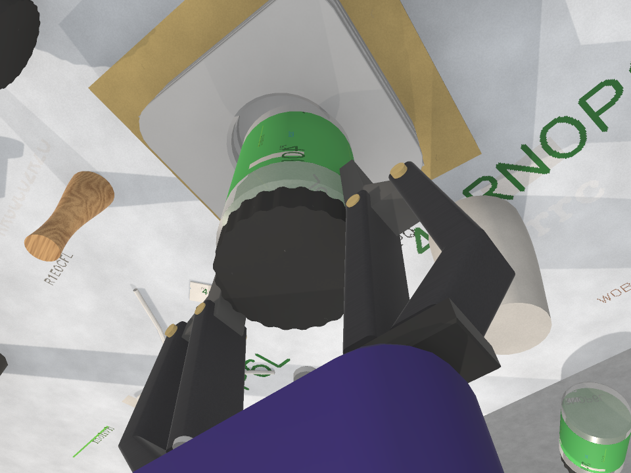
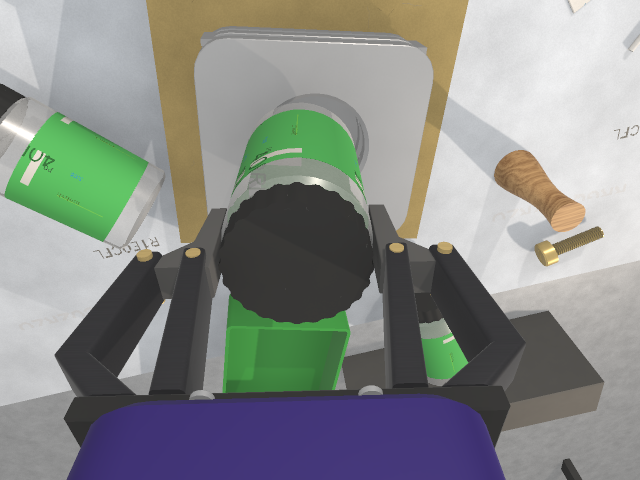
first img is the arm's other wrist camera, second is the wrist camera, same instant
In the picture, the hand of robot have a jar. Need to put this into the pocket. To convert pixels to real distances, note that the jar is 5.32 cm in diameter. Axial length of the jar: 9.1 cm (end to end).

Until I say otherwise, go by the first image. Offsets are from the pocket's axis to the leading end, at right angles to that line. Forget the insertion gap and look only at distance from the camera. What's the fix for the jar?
Move it away from the camera.

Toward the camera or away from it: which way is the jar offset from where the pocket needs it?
Toward

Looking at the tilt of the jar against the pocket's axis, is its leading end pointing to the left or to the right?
left

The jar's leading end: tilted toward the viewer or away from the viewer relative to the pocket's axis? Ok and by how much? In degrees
away, 4°

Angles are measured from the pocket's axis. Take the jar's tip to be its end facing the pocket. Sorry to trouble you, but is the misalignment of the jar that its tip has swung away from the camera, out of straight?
Yes
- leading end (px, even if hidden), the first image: [297, 157]
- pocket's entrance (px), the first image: [284, 150]
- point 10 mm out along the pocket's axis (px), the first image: [282, 159]
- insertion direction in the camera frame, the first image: [0.06, -0.61, 0.79]
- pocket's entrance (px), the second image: [313, 150]
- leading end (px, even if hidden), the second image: [301, 154]
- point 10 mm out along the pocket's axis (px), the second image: [315, 158]
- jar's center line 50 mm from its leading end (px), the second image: [299, 205]
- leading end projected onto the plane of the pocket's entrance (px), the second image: [299, 145]
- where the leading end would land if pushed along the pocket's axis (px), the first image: [299, 146]

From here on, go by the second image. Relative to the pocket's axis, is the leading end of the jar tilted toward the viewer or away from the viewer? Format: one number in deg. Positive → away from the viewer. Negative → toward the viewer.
+1
